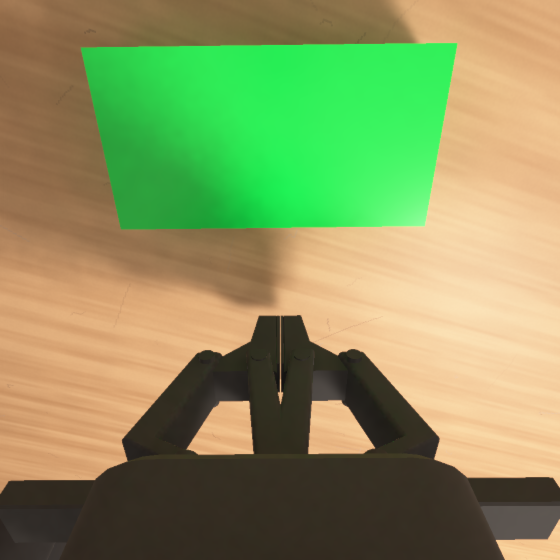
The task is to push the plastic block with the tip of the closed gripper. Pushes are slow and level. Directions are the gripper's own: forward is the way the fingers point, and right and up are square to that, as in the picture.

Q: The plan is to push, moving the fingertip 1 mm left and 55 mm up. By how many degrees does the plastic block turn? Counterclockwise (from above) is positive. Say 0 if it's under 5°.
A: 0

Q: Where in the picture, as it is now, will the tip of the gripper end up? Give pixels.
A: (274, 170)

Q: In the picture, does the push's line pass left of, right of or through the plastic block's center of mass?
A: Through it
